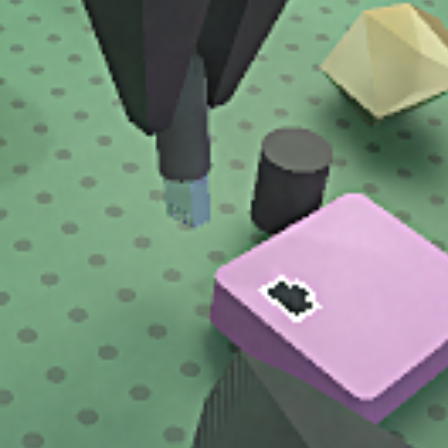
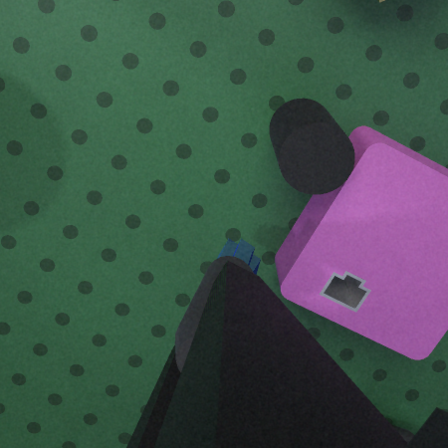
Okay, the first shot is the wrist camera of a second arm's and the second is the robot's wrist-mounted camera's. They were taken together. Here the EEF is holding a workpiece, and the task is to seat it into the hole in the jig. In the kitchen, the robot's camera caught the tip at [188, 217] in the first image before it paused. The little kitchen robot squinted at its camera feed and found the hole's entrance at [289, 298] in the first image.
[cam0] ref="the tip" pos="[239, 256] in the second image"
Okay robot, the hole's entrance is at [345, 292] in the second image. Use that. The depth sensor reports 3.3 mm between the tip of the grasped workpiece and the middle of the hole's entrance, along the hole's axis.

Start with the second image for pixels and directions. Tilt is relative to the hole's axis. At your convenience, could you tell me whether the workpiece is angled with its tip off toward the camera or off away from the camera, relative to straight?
Away

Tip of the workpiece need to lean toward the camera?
Yes

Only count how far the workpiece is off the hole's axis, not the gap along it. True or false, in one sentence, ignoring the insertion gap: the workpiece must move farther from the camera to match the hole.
True, it must move farther from the camera.

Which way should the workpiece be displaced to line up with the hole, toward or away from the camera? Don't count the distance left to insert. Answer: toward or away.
away

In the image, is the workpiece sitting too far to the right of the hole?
No

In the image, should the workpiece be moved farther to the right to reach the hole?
Yes

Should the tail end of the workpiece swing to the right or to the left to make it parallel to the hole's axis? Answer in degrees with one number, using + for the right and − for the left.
10

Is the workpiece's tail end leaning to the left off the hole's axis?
yes
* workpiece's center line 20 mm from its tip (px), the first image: [184, 154]
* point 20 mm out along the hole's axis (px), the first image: [302, 244]
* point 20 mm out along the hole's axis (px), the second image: [363, 337]
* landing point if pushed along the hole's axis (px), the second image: [239, 250]
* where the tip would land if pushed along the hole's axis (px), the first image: [187, 226]

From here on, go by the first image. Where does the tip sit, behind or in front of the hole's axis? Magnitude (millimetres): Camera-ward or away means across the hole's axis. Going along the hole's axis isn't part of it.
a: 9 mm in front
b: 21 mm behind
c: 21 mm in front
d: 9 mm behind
b

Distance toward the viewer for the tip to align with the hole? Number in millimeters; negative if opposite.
21

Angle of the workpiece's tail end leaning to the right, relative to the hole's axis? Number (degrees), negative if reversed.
-10

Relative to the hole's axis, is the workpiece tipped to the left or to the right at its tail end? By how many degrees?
10° left

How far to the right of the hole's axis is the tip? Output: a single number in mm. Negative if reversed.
-31

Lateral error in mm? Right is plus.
-31 mm
